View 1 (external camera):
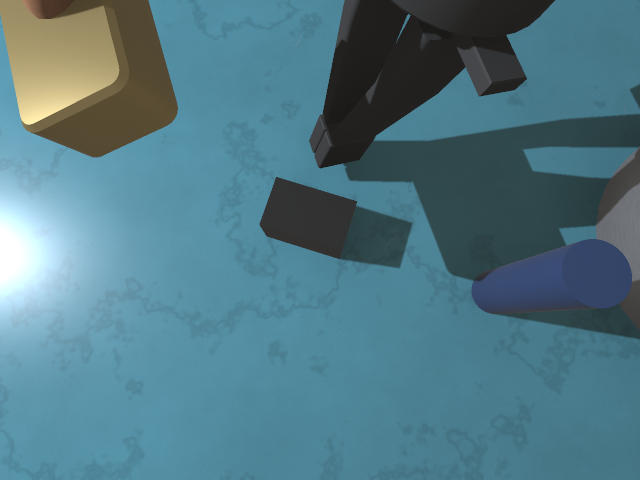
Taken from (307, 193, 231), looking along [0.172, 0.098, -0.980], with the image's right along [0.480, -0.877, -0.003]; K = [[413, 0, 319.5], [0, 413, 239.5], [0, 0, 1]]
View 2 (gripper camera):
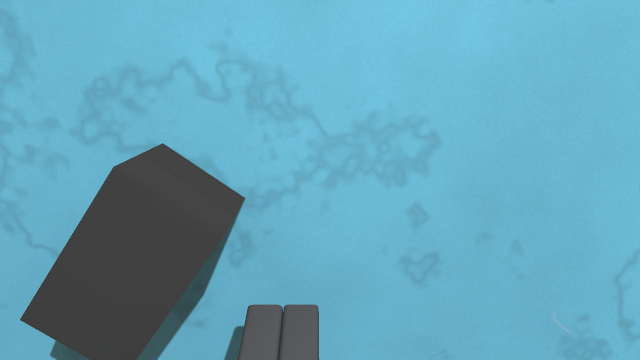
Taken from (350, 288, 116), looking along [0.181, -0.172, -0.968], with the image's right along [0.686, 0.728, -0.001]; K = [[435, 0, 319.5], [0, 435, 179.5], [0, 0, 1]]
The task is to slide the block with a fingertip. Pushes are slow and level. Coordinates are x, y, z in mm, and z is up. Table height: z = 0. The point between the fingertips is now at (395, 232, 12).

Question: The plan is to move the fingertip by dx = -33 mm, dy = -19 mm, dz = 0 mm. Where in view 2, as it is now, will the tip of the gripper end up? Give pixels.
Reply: (148, 303)

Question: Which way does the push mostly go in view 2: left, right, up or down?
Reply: left

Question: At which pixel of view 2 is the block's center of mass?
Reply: (144, 252)

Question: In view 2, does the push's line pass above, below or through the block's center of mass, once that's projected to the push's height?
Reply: Below it

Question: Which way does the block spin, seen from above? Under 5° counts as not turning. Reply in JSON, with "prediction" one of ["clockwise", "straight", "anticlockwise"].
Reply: {"prediction": "clockwise"}
